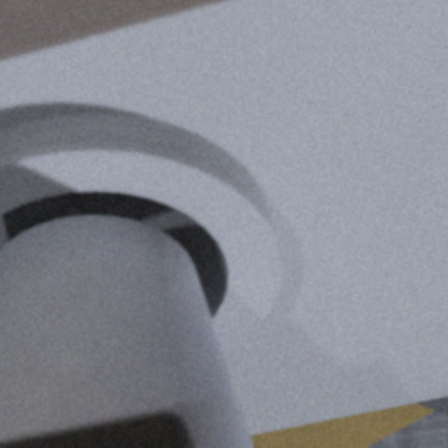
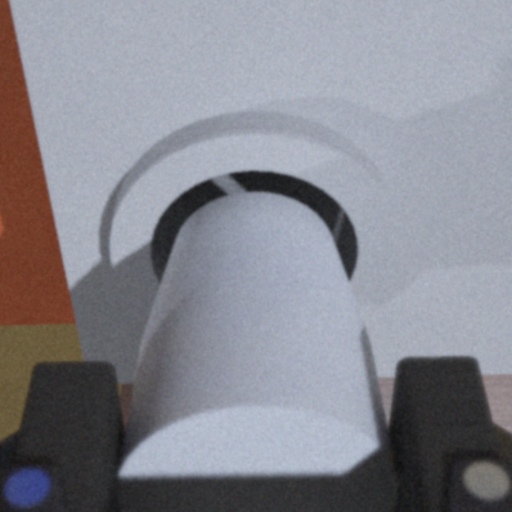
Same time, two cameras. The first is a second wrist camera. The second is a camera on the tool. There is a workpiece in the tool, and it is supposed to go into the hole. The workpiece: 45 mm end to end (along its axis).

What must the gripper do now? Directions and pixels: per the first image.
It's lined up and straight, so push it straight in.

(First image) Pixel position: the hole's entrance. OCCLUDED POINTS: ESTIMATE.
(91, 286)

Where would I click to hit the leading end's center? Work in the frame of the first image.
(91, 287)

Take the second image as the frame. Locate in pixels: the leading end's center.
(254, 257)

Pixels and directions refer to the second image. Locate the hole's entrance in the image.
(254, 255)

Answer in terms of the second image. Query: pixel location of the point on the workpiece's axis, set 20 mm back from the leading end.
(255, 349)

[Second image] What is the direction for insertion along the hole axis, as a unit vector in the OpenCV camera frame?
[-0.01, -0.66, 0.75]

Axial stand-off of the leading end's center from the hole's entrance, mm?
0.2 mm

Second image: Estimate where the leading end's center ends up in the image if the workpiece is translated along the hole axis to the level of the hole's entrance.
(254, 256)

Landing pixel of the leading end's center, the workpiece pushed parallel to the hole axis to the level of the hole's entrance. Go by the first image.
(90, 286)
